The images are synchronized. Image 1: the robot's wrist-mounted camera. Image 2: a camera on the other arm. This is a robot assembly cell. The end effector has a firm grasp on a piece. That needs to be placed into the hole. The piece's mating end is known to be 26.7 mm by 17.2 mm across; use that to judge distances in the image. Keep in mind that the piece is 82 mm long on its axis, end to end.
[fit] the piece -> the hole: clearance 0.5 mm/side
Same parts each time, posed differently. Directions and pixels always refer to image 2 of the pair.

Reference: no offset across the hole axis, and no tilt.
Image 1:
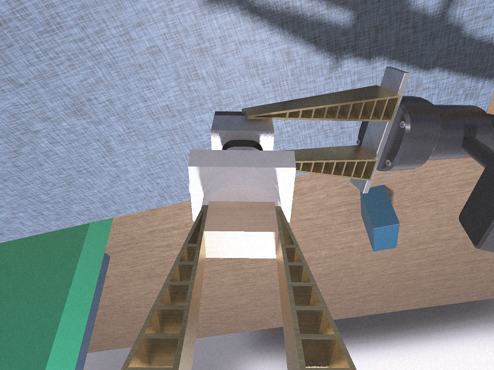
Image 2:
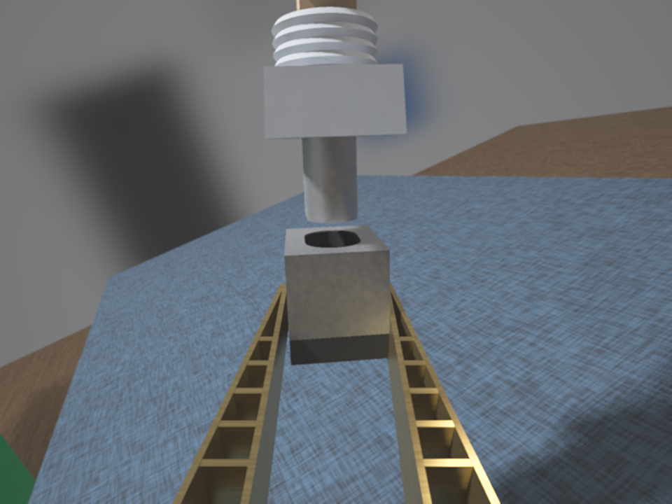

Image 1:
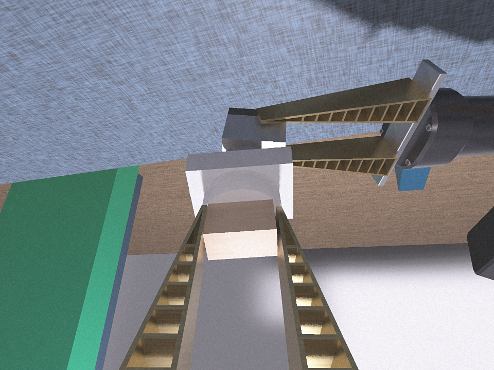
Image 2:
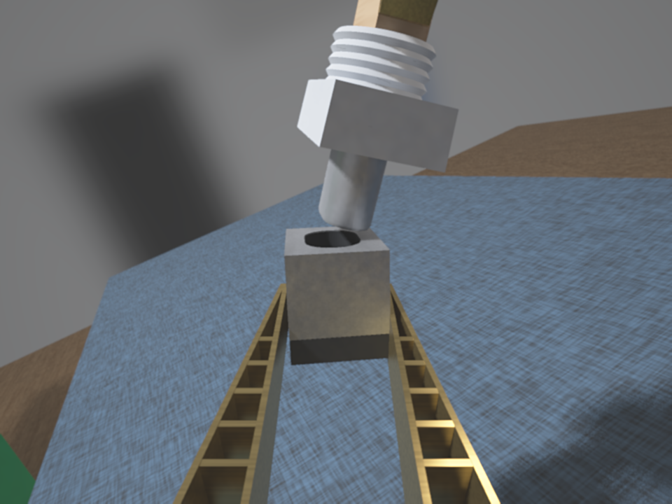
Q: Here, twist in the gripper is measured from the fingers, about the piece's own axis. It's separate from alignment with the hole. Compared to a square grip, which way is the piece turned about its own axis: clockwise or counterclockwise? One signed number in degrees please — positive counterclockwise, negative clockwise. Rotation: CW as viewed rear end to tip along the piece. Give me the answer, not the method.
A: 6
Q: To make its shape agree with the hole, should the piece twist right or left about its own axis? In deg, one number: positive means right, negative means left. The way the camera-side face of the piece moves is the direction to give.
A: -6
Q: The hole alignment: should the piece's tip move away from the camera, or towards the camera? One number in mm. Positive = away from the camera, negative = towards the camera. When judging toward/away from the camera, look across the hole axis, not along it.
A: -7.1
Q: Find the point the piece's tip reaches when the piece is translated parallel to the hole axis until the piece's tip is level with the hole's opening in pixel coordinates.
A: (343, 233)

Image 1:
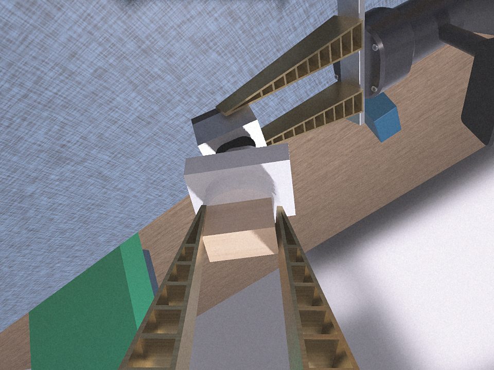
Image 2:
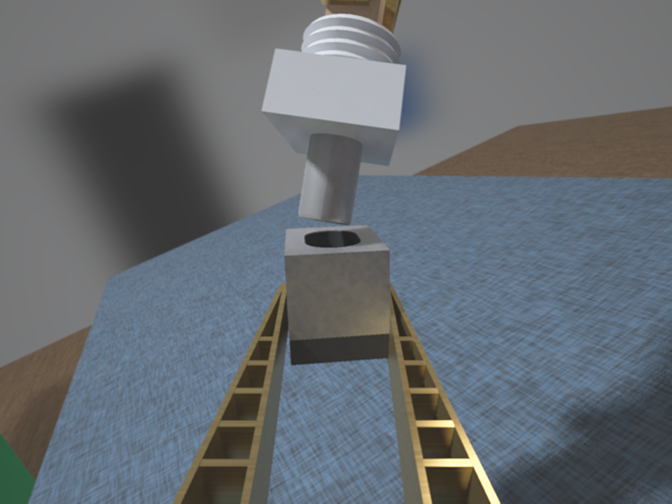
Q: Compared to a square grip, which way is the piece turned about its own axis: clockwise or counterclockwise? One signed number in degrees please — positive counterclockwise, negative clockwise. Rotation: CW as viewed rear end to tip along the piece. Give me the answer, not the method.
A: 10
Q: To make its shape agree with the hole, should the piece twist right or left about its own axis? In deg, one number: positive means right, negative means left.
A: 11
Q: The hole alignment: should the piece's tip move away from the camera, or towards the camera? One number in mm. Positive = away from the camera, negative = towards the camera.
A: 2.4
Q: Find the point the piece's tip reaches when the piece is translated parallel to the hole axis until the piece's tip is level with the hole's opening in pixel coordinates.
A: (325, 239)
